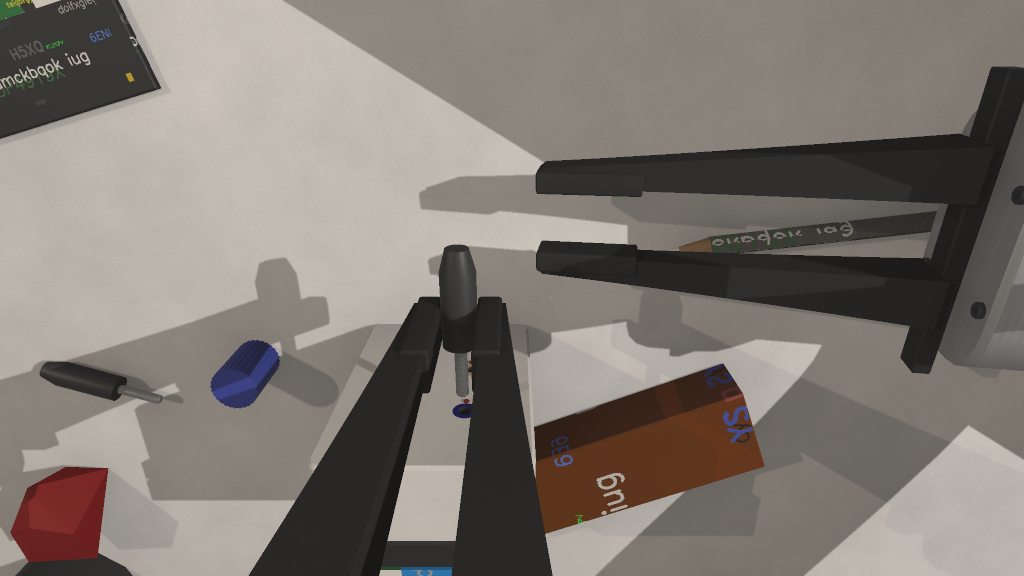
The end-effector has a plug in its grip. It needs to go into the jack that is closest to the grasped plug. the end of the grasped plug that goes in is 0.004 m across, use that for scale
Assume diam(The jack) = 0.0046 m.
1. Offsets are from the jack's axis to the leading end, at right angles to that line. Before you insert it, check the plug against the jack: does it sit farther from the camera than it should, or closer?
Closer
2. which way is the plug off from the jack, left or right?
left
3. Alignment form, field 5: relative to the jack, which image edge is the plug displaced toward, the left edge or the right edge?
Left edge
